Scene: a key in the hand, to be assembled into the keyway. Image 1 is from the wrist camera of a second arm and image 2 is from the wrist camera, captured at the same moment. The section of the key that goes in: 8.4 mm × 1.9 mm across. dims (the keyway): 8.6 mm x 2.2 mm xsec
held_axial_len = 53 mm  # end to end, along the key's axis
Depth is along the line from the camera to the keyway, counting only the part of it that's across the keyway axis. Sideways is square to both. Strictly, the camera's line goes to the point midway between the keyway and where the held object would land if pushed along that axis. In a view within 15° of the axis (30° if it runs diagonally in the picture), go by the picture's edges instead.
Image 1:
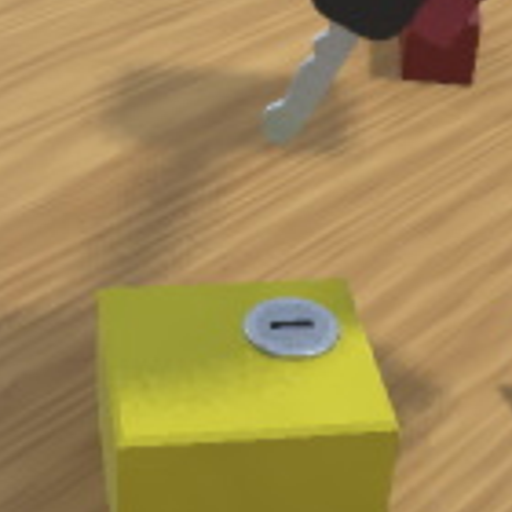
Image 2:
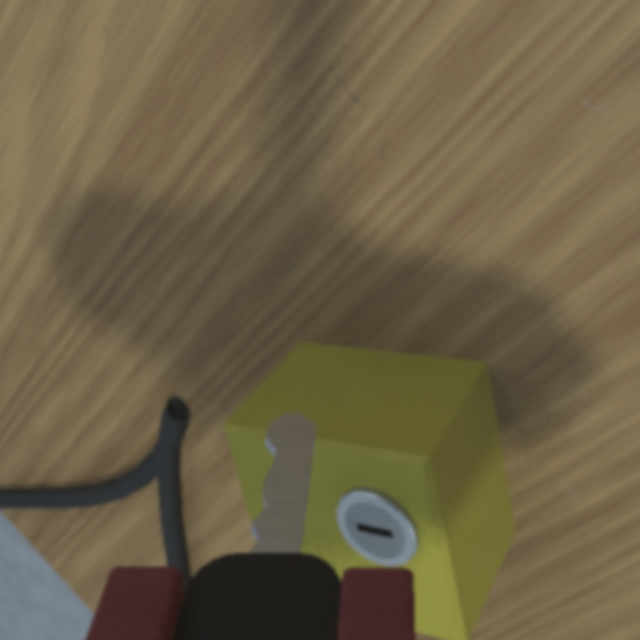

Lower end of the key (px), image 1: (270, 138)
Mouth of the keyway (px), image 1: (292, 324)
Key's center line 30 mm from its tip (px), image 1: (341, 27)
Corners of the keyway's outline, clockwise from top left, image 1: (269, 322), (312, 320), (314, 326), (271, 328)
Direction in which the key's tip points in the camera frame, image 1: [-0.51, 0.74, 0.43]
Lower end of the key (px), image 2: (293, 417)
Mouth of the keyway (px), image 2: (374, 530)
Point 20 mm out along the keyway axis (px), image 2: (328, 607)
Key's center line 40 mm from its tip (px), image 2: (261, 616)
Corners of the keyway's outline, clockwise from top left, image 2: (356, 522), (391, 530), (393, 538), (358, 530)
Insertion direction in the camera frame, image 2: [0.42, -0.33, 0.85]
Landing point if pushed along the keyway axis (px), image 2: (342, 360)
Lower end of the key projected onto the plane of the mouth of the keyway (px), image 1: (265, 210)
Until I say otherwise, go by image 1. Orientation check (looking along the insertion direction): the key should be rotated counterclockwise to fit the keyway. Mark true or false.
True
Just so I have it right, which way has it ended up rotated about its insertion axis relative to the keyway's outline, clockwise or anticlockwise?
Clockwise
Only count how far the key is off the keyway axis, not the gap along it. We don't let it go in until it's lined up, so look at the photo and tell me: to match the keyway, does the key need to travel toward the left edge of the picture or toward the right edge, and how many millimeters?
Toward the right edge, 7.5 mm
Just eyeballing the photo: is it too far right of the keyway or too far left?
It's too far left.
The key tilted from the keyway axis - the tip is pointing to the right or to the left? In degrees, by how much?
Left, 25.4°
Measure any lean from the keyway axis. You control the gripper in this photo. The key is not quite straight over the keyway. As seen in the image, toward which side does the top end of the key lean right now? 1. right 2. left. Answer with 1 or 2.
1
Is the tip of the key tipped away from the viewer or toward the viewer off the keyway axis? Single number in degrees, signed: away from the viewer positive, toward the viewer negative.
-1.3
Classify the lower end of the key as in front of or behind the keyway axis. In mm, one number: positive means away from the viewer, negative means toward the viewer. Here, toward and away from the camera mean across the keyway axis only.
+41.3
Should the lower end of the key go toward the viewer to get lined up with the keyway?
Yes
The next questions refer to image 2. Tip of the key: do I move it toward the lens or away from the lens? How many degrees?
Toward the lens, 13.1°
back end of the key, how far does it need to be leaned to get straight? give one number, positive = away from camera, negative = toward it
+13.1°
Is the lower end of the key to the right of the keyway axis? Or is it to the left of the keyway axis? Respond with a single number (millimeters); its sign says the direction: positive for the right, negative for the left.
-25.2
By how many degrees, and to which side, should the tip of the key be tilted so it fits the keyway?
22.0° to the right
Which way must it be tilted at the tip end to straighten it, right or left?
right
